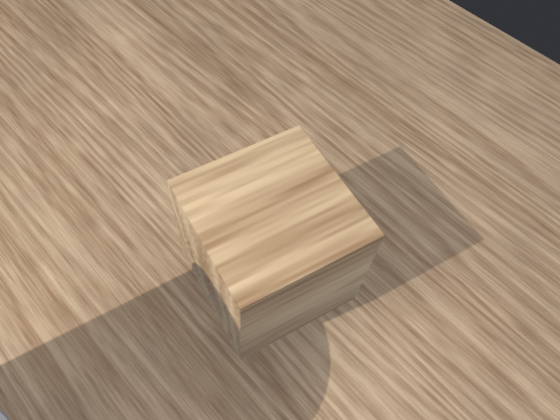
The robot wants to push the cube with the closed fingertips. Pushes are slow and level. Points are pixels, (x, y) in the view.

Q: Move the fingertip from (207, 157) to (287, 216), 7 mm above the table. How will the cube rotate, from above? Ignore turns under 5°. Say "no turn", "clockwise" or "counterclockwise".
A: clockwise
